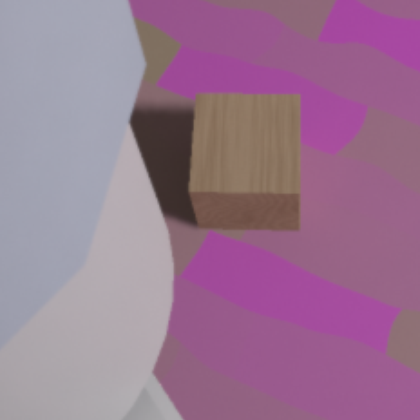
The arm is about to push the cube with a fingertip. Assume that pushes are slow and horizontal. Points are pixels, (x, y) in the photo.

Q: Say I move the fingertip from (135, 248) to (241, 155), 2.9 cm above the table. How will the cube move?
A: It slides along with almost no turn.
